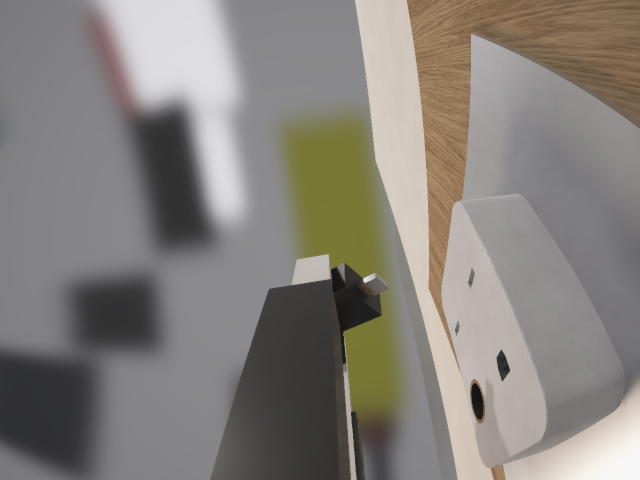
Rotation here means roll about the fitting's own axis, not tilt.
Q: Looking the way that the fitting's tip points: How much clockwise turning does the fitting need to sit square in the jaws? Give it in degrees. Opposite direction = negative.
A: -28
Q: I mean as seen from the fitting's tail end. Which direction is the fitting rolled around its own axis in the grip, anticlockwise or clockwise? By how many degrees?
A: Clockwise, 28°
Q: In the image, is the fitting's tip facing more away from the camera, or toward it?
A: Toward
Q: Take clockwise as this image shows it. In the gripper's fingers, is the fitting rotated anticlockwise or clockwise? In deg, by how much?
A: Anticlockwise, 28°
